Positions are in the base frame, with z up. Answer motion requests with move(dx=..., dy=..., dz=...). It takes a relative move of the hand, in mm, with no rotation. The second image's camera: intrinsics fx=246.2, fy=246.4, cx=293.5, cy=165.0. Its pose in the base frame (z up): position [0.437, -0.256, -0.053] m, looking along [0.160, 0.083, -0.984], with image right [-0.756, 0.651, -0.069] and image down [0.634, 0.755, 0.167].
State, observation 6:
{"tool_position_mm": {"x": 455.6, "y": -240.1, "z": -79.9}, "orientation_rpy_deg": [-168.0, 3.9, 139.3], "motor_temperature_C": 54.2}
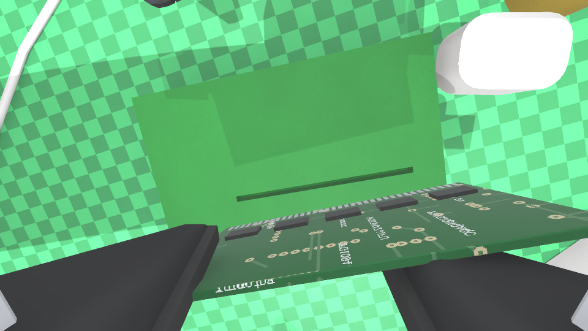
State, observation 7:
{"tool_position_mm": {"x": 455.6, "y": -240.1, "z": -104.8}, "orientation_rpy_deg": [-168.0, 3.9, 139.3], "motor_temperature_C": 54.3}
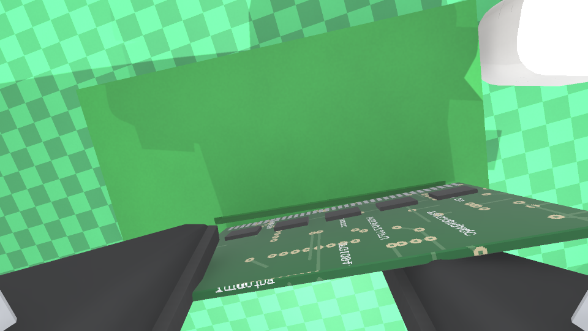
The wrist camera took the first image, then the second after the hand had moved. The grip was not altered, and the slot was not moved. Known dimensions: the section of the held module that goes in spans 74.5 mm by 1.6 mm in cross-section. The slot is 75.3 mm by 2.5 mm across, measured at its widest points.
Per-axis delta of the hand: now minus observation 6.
{"x": 0.0, "y": 0.0, "z": -24.9}
